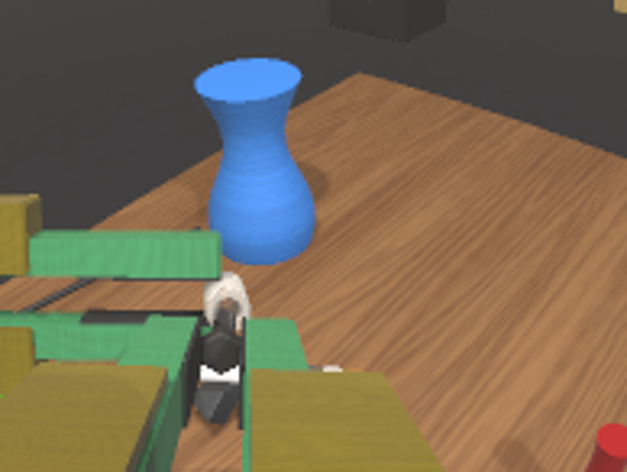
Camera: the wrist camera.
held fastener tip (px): (225, 318)
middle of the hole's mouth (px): (228, 311)
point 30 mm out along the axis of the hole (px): (235, 346)
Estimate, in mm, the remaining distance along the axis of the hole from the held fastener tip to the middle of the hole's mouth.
Unclear at this size: probably 1 to 23 mm. A closer look would help.
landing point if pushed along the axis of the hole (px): (223, 311)
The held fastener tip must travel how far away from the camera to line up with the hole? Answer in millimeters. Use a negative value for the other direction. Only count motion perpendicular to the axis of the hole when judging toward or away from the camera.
0.3
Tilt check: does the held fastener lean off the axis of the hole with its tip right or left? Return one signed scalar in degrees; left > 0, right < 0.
-5.0
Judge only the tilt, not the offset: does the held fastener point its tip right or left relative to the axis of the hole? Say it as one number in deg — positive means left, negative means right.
-5.0
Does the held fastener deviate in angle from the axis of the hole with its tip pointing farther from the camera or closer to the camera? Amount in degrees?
farther, 1.1 deg
